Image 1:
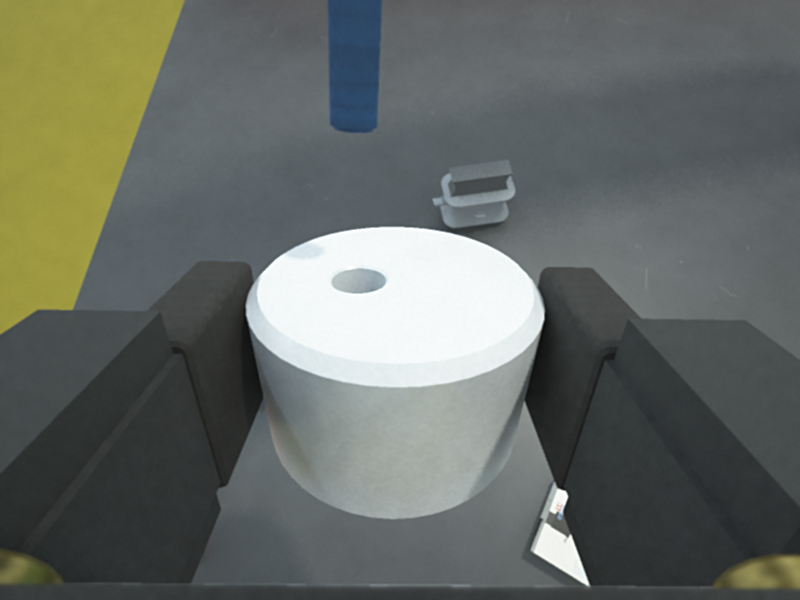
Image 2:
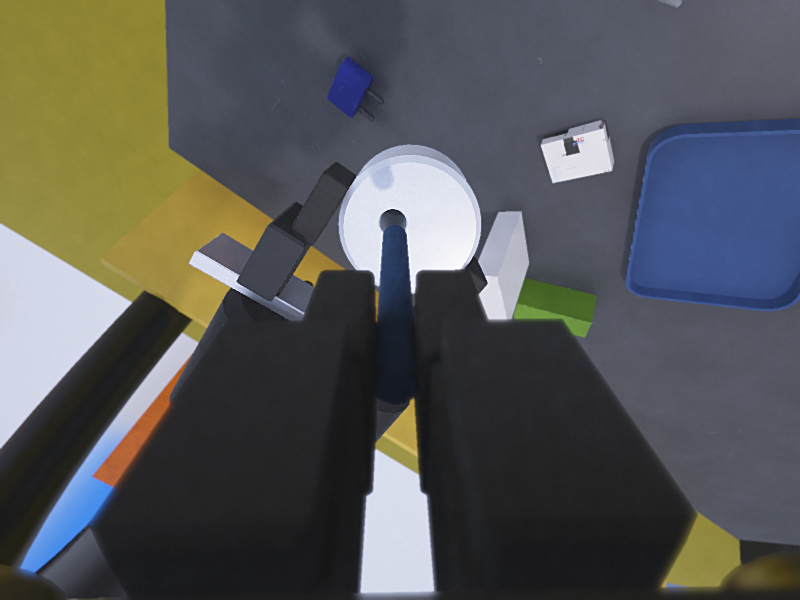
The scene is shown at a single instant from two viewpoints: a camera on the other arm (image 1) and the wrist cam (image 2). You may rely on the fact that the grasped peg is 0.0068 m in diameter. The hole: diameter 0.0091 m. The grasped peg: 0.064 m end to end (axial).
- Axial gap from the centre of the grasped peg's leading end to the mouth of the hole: 22 mm
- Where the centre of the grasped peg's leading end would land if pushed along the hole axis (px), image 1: [358, 269]

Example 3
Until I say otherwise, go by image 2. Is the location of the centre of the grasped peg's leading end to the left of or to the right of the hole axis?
Right

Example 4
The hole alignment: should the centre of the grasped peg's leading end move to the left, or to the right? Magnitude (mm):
Left, 1 mm

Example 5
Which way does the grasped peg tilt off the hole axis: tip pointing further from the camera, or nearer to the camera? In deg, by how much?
Nearer, 1.1°

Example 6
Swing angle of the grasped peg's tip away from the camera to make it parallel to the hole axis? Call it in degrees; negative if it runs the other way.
1.1
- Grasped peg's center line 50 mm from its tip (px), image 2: [395, 335]
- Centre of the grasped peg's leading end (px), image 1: [353, 129]

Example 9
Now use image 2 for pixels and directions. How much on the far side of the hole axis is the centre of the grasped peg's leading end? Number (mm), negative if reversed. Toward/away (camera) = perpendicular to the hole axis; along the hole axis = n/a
-3

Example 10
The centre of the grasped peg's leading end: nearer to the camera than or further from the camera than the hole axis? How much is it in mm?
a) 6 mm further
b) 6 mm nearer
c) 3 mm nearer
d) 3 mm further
c
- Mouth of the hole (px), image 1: [358, 278]
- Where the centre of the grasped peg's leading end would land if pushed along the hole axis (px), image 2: [397, 214]
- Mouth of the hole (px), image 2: [392, 223]
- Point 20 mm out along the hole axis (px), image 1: [354, 151]
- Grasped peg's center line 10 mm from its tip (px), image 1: [354, 47]

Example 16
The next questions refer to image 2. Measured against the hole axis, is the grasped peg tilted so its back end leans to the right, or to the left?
Right

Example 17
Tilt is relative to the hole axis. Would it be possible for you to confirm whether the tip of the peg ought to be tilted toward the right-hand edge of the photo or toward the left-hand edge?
It ought to be tilted toward the right-hand edge.
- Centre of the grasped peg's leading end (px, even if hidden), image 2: [394, 235]
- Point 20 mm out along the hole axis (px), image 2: [389, 243]
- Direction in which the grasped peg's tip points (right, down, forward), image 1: [-0.07, 0.85, 0.52]
